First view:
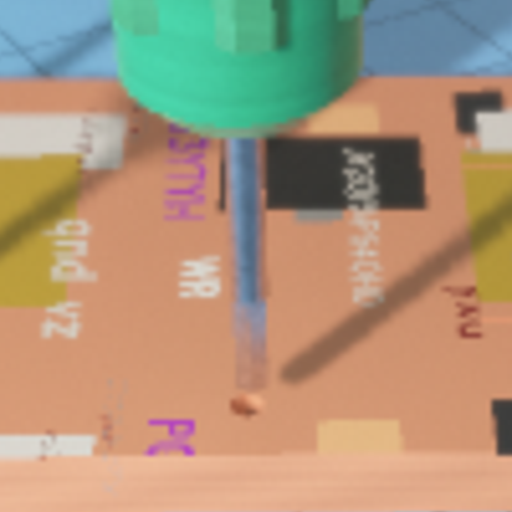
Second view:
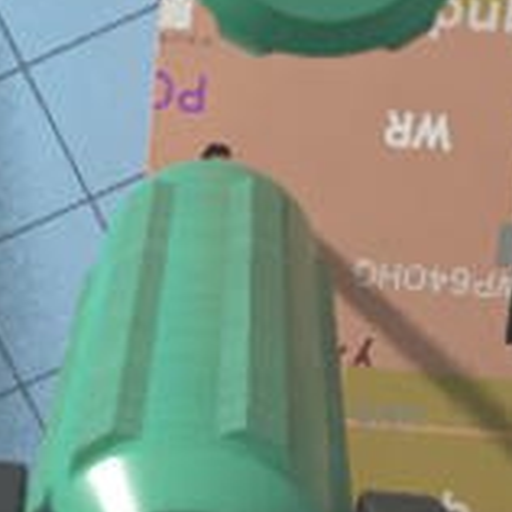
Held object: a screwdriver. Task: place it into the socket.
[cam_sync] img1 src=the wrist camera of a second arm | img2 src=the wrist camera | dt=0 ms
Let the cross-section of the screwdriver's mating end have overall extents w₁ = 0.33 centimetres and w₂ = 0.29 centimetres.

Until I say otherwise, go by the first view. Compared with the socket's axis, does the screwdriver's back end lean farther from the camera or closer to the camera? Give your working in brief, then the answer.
If it were straight, the screwdriver would be seen about 54° from end-on
It's seen about 51° from end-on
Its back end leans 54 - 51 = 3° closer to the camera, so its leading end points farther from the camera
Answer: Closer
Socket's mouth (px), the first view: [247, 405]
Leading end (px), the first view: [252, 382]
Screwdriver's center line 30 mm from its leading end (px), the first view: [241, 94]
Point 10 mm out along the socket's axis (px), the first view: [245, 314]
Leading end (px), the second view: [217, 169]
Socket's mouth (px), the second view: [217, 157]
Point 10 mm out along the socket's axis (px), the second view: [219, 184]
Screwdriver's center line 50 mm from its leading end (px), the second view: [205, 324]
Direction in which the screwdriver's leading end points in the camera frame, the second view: [0.03, -0.25, 0.97]
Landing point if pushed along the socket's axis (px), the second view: [216, 162]
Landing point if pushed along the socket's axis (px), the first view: [253, 405]
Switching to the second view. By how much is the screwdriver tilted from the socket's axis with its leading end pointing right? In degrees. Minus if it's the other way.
+2
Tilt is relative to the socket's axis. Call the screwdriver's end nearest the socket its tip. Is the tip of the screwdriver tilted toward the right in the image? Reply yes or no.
yes
